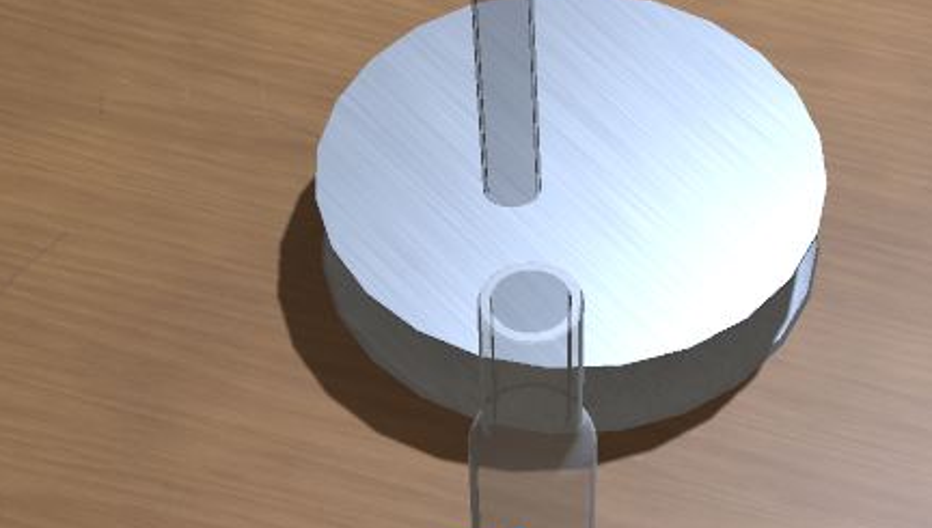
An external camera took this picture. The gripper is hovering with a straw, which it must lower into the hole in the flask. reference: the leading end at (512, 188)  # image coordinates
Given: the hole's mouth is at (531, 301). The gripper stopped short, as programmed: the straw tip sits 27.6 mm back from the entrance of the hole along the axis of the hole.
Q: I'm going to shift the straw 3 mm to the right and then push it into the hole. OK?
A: Not yet. Tilt the straw's tail end 7° toward the viewer, pivoting on its leading end. Then make that move, and guide it straight in.
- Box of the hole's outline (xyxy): [489, 270, 571, 333]
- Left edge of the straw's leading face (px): (483, 189)
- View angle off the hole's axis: 39°
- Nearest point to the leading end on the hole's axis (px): (529, 186)
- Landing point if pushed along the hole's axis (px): (514, 303)
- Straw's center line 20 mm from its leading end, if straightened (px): (510, 95)
